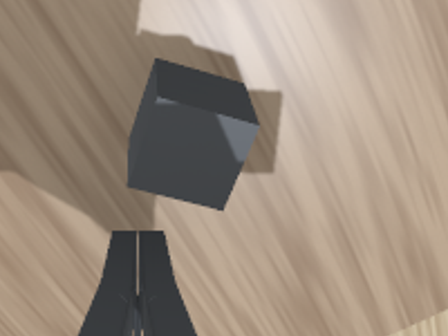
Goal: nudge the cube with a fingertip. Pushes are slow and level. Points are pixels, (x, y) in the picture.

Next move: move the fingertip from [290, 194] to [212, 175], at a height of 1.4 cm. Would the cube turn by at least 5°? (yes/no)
yes
